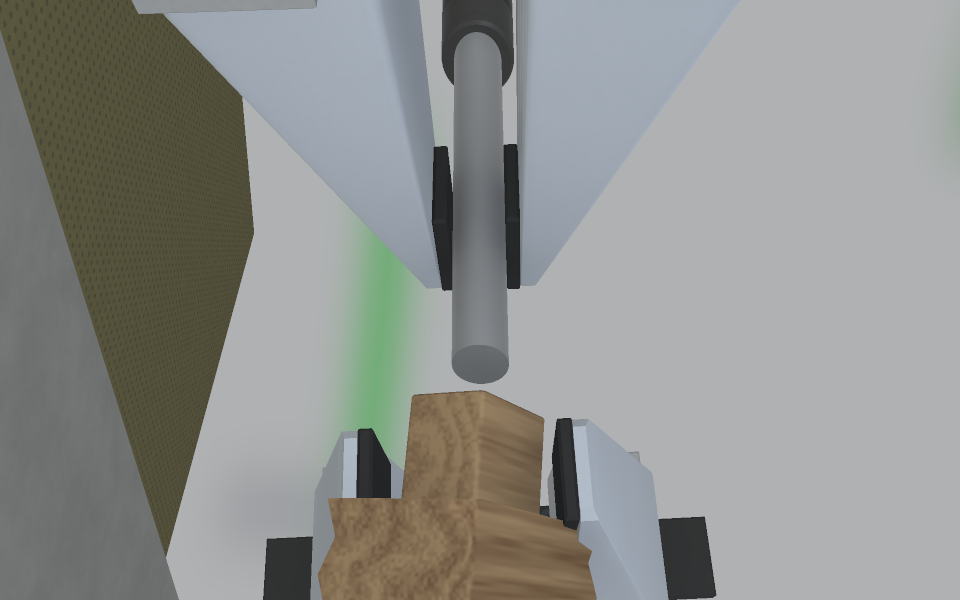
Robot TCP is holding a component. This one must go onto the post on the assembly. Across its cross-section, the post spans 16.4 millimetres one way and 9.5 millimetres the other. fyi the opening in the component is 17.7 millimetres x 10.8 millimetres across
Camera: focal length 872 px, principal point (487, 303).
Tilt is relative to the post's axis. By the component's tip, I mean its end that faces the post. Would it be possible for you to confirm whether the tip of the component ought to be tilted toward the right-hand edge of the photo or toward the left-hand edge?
It ought to be tilted toward the left-hand edge.
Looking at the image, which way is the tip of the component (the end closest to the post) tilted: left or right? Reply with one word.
right
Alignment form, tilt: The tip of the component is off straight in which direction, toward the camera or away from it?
The tip is off straight by 8° toward the camera.
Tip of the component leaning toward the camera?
Yes
